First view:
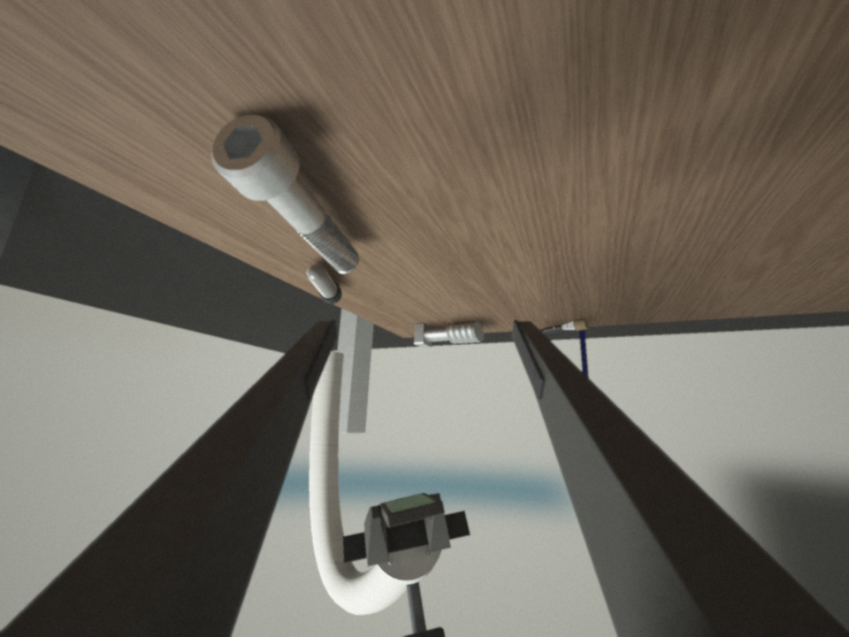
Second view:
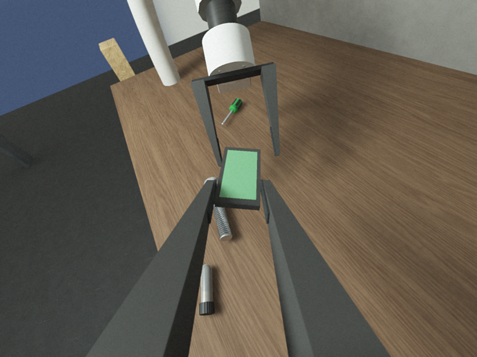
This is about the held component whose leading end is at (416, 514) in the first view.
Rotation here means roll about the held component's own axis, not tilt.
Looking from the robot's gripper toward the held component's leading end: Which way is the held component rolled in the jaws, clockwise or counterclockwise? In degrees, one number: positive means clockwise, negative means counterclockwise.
2
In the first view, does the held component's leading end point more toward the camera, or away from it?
toward
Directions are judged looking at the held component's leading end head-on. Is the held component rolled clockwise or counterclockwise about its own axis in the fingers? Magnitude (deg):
counterclockwise, 2 deg
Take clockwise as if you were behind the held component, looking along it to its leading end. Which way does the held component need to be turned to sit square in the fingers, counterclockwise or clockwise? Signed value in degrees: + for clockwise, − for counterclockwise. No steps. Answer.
-2
